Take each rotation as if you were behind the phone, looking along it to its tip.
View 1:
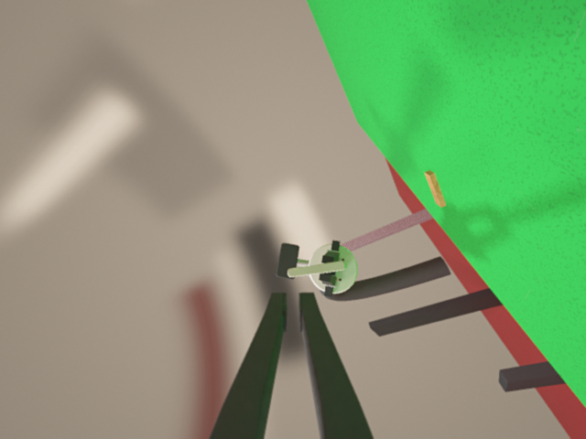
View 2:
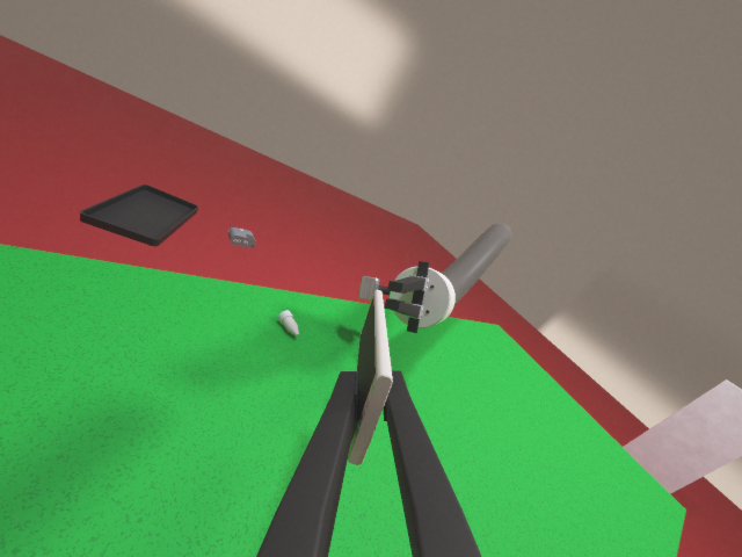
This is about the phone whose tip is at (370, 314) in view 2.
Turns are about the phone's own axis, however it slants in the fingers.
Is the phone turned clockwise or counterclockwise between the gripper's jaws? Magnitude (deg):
clockwise, 18°
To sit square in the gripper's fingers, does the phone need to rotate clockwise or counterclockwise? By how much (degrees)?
counterclockwise, 18°
